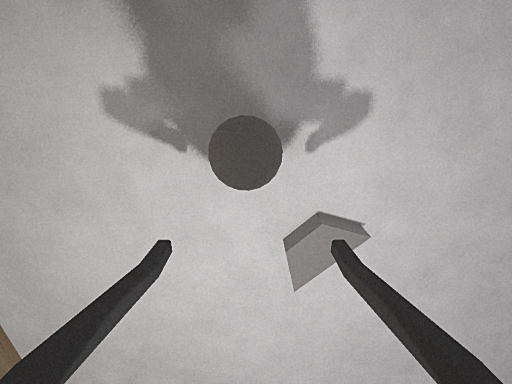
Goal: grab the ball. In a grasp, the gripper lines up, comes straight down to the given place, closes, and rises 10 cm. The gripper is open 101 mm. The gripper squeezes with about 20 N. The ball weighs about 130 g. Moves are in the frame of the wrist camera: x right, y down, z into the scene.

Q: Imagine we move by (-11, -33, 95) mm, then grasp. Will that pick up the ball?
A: No.
